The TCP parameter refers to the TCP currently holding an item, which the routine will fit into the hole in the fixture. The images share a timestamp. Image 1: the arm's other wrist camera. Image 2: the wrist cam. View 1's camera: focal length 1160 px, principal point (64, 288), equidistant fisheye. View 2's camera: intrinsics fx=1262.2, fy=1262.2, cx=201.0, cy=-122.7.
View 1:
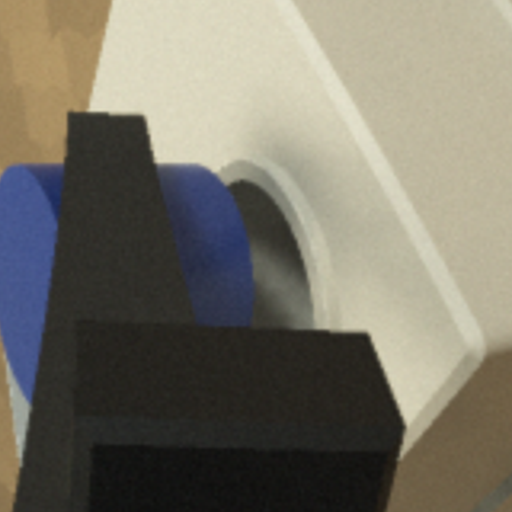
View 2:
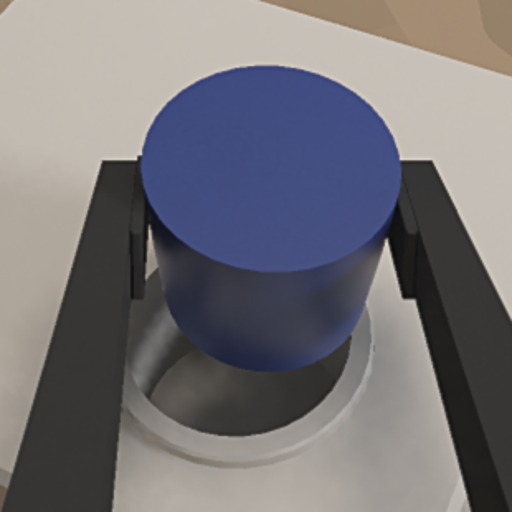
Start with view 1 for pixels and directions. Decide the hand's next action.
Tilt the item's tail end 2° toward the bottom of the picture and 4° further from the camera, pivoting on its leading end. Move the item 5.2 mm toward the bottom of the picture. Then guide it straight in.
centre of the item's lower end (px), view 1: (202, 266)
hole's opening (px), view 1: (257, 293)
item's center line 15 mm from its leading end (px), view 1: (101, 280)
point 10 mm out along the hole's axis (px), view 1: (192, 307)
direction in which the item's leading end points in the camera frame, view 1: [0.93, -0.14, 0.34]
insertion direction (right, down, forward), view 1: [0.94, -0.18, 0.27]
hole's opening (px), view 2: (237, 329)
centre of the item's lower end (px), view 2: (264, 278)
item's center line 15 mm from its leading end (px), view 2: (268, 211)
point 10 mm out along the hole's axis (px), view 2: (233, 285)
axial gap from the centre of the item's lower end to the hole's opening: 7.2 mm
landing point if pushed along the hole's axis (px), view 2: (266, 309)
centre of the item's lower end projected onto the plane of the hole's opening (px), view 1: (248, 257)
